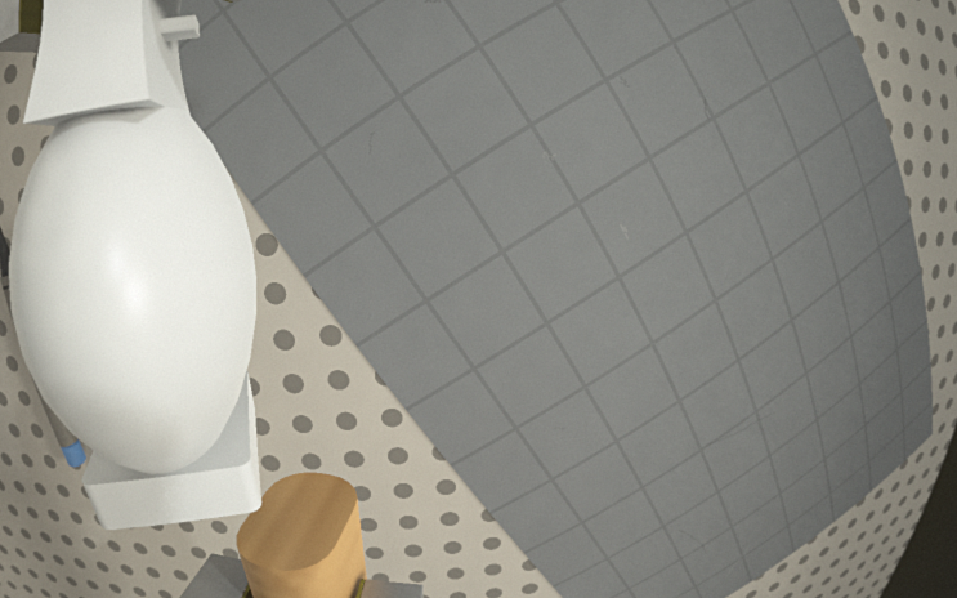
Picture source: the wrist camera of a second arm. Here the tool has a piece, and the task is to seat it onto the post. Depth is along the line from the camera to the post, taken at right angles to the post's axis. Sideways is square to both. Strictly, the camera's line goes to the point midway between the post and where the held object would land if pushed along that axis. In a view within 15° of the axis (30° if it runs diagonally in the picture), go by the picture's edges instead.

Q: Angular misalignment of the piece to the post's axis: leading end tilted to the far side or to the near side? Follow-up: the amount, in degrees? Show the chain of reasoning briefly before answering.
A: If it were straight, the piece would be seen about 58° from end-on
It's seen about 59° from end-on
Its tail end leans 59 - 58 = 1° to the far side, so its leading end points to the near side
Answer: near side, 1°
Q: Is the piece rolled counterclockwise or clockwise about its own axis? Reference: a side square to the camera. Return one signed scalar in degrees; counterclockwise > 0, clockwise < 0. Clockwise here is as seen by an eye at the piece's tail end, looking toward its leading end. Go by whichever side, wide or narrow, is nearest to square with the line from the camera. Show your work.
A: Across its leading end, its midline runs from (118, 469) to (257, 450)
Square to the camera, that would run from (116, 479) to (255, 441)
So it's rolled about 14° clockwise
Answer: -14
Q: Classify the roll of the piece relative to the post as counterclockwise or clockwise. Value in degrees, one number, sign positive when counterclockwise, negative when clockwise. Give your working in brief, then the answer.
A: Across its leading end, its midline runs from (118, 469) to (257, 450)
Matched to the post, that would run from (132, 448) to (249, 473)
So it's rolled about 30° counterclockwise
Answer: +30
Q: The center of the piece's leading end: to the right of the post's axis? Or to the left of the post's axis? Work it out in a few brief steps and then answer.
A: Leading end at (186, 460), post at (298, 516)
Gap along the axis ≈ 6.4 mm
Pushed straight on, it lands at (194, 491)
Its miss has a component of 94.1 px left
Scale that way ≈ 5.97 px/mm
Offset = 94.1 / 5.97 = 15.8 mm
Answer: left
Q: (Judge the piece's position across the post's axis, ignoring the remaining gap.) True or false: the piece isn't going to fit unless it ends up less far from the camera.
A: True
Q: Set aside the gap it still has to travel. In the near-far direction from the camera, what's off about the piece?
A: It's too far from the camera.
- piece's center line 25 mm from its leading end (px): (150, 317)
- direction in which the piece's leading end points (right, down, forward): [0.03, 0.95, 0.32]
